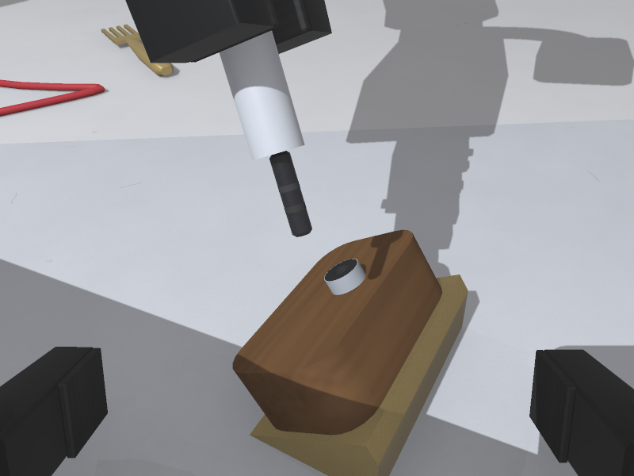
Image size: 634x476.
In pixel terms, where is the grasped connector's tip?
(303, 234)
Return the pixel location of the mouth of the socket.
(340, 270)
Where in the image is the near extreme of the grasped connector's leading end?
(303, 235)
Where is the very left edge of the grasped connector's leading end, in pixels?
(296, 236)
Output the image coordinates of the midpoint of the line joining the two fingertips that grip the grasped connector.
(250, 46)
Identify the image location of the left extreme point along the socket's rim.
(333, 274)
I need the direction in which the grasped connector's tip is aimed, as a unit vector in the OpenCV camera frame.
[0.28, 0.94, 0.19]
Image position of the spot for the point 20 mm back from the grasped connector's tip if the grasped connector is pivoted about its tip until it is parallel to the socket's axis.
(239, 128)
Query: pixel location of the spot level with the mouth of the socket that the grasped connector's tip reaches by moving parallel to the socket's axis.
(359, 328)
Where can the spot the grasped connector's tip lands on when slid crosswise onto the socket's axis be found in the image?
(296, 195)
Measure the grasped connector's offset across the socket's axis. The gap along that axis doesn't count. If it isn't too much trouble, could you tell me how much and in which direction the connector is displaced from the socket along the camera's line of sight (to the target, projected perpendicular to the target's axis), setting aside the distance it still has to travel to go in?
29.5 mm toward the camera
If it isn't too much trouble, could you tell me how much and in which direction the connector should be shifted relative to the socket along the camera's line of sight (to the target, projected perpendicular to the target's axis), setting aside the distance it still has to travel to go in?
29.5 mm away from the camera
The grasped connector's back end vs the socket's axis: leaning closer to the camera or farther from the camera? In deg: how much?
6° farther
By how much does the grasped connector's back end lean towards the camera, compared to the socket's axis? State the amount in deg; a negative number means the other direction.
-6
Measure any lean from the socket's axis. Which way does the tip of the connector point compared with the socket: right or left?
Left
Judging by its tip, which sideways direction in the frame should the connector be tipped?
Right
